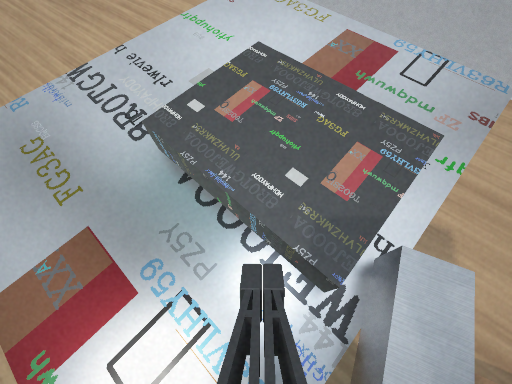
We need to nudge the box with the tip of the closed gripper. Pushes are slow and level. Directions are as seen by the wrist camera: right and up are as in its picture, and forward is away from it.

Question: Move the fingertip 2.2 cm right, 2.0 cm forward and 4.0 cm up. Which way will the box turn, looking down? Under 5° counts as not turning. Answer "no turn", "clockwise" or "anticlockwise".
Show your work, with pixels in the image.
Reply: The push goes from [262, 279] to [300, 194].
In the image, it goes mostly up.
The center of mass is at [285, 143].
The push's line passes right of the center of mass.
Pushing up, right of the center of mass, turns it counterclockwise.
Answer: anticlockwise
